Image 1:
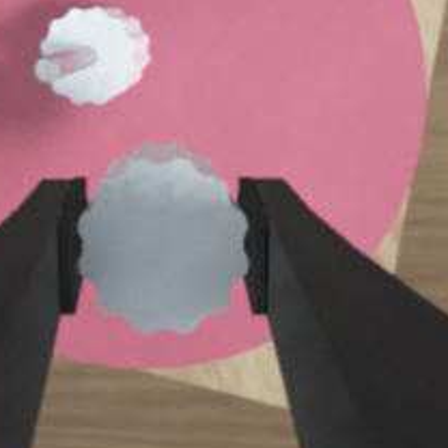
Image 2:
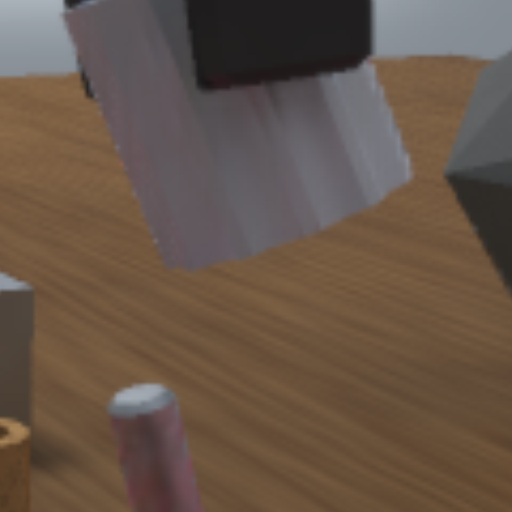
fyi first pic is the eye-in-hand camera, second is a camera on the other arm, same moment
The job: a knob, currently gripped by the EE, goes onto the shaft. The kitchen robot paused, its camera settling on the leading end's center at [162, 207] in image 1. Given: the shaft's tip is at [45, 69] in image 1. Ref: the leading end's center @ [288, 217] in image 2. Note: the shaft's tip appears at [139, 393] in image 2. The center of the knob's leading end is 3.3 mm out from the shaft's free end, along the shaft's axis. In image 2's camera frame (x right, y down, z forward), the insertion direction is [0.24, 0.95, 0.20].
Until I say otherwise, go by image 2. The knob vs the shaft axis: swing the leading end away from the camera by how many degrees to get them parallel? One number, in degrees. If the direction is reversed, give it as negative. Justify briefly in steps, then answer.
If it were straight, the knob would be seen about 76° from end-on
It's seen about 80° from end-on
Its rear end leans 80 - 76 = 4° farther from the camera, so its leading end points closer to the camera
Answer: 4

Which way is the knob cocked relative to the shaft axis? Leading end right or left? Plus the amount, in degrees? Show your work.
Leading end at [288, 217]
10 mm back along its center line: [244, 108]
If it were straight, that would be at [263, 104]
The difference has a component of 19.2 px left
At about 12.02 px/mm, that's 19.2 / 12.02 = 1.6 mm
Its rear end leans asin(1.6 / 10) = 9° that way, so its leading end points right
Answer: Right, 9°

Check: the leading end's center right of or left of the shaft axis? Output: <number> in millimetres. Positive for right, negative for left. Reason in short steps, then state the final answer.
Leading end at [288, 217], shaft at [139, 393]
Gap along the axis ≈ 3.3 mm
Pushed straight on, it lands at [295, 253]
Its miss has a component of 182.4 px right
Scale that way ≈ 12.84 px/mm
Offset = 182.4 / 12.84 = 14.2 mm
Answer: 14.2

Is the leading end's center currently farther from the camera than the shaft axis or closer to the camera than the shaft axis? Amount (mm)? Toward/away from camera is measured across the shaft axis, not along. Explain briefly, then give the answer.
Image 2: leading end at [288, 217], shaft at [139, 393]
Image 1: leading end at [162, 207], shaft at [45, 69]
Let g be the gap along the axis, d the offset away from image 2's camera, and s the offset to the right in image 2
s ≈ 14.2 mm
In image 2 it looks 11.7 mm out along the axis: 0.95 g + 0.32 d - 0.02 s = 11.7
In image 1 it looks -12.0 mm out along the axis: 0.33 g - 0.76 d + 0.56 s = -12.0
Solving: g = 3.3 mm, d = 27.7 mm
Answer: Farther, 27.7 mm
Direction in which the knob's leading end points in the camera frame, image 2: [0.39, 0.92, 0.10]
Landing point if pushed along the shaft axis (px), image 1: [164, 201]

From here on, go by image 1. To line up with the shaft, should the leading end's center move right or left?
Left
